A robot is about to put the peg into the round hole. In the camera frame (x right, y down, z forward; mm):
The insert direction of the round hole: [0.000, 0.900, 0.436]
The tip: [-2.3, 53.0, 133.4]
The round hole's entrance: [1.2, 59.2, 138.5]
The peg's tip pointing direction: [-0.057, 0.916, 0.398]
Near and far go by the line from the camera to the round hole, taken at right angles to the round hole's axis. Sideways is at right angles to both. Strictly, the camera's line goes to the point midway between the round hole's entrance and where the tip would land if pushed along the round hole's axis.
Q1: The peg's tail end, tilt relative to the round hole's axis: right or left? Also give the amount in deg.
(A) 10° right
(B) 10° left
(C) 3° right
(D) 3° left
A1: C
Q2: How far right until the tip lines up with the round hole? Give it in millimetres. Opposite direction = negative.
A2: 3.6
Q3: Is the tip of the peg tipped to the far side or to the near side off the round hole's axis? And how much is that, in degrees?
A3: Near side, 2°
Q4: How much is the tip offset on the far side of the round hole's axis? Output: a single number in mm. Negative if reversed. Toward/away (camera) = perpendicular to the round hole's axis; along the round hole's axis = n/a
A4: -1.9
